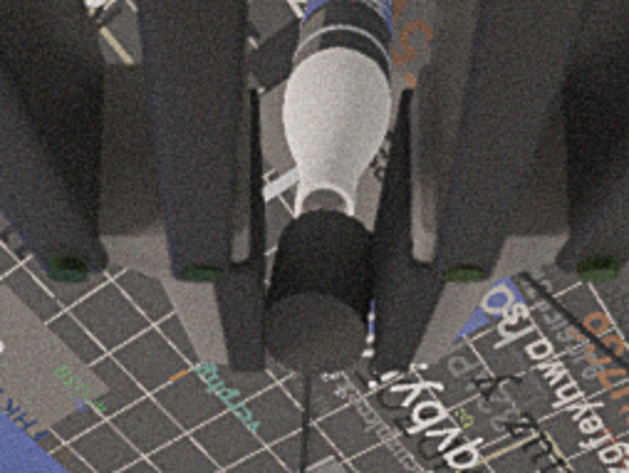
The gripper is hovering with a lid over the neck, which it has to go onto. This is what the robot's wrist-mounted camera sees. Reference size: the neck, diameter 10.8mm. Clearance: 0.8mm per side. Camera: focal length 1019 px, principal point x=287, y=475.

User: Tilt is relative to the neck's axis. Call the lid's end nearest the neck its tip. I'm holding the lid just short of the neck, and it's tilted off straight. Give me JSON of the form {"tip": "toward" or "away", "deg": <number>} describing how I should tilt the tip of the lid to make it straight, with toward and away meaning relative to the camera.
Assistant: {"tip": "away", "deg": 8}

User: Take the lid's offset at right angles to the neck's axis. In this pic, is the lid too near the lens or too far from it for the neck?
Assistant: Too near

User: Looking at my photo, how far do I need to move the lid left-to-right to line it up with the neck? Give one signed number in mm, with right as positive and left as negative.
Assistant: -1 mm

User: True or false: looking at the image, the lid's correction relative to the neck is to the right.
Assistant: False
